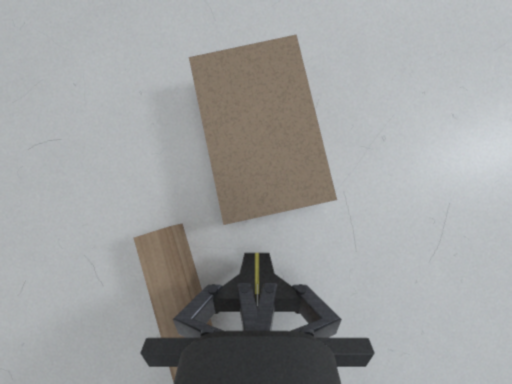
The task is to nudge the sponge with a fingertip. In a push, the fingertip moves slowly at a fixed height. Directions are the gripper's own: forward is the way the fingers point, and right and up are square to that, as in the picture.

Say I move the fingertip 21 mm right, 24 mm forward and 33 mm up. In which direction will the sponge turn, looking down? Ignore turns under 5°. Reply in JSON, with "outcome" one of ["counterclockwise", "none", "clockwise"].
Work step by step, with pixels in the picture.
The push goes from (257, 258) to (292, 189).
In the picture, it goes mostly up.
The center of mass is at (260, 134).
The push's line passes right of the center of mass.
Pushing up, right of the center of mass, turns it counterclockwise.
Answer: {"outcome": "counterclockwise"}
